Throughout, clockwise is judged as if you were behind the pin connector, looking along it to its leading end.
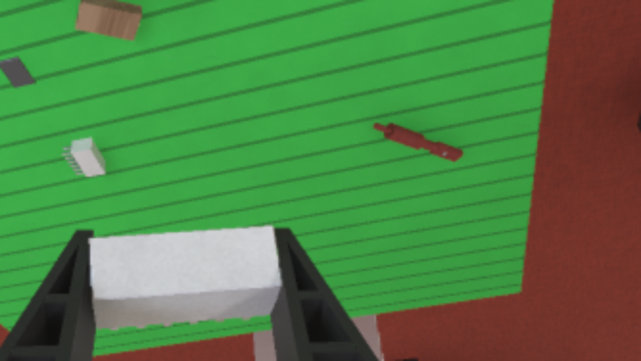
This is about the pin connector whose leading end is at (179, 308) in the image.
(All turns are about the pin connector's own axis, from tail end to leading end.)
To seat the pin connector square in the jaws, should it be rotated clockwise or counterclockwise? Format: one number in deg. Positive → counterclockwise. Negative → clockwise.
-5
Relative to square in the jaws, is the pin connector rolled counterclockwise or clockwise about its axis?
Counterclockwise
